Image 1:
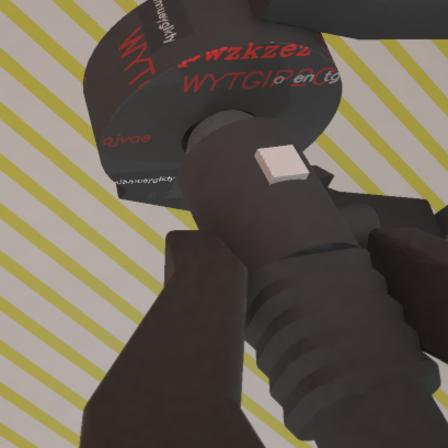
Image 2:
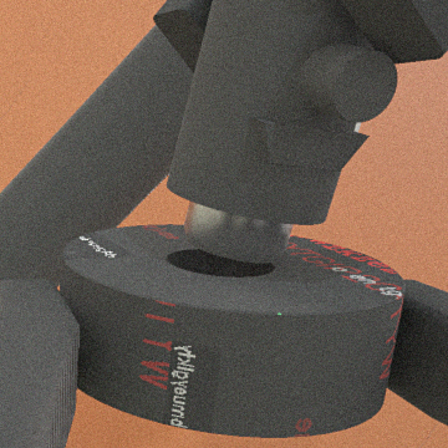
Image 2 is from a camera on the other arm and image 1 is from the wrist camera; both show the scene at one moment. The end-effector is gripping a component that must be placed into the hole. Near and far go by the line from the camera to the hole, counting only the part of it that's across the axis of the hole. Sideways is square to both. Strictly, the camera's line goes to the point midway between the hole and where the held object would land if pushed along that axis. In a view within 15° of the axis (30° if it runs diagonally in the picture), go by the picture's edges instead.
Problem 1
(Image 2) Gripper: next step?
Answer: Swing the component's back end 8° to the left, pivoting on its tip. Move the component 1.3 mm to the left and 2.2 mm toward the viewer. Then slide it straight in.
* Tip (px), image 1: (219, 134)
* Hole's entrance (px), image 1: (219, 134)
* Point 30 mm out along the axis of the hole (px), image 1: (267, 274)
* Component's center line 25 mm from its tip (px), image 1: (276, 240)
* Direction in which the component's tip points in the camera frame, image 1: [-0.23, -0.79, 0.56]
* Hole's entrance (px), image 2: (219, 262)
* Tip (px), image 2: (230, 248)
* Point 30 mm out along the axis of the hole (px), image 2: (246, 37)
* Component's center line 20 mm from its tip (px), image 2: (271, 105)
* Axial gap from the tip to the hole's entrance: 1.6 mm
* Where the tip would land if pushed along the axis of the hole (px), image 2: (229, 259)
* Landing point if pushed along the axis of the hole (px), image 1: (217, 127)
